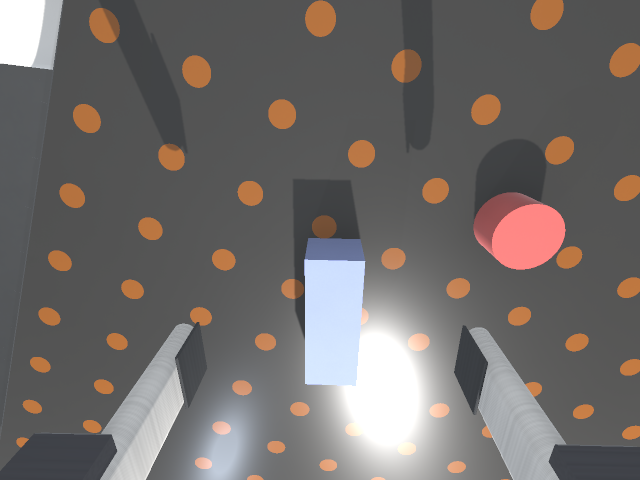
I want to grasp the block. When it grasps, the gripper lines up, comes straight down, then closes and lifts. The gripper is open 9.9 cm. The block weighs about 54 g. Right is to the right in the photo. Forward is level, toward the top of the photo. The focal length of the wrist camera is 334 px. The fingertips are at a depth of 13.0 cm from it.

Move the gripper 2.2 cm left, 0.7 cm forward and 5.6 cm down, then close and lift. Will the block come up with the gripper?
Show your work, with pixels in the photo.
Open fingertips: (198, 266) and (382, 267)
Their height above the table: 0.8 cm
Way in: clear.
The fingers overlap it by 1.9 cm from their tips.
Width at the pads: 3.3 cm
Once gripped, the pads press on it head-on.
Weight: about 54 g
Center of mass: (332, 312), 2.5 cm horizontally from the middle of where it's gripped
The pads can hold that.
Answer: Yes.

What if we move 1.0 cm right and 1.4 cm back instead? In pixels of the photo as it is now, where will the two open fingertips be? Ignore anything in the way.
(231, 373) and (477, 377)

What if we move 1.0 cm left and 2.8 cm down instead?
(202, 305) and (414, 307)

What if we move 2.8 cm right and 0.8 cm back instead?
(276, 362) and (527, 366)

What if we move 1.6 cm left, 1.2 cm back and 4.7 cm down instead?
(207, 304) and (393, 306)
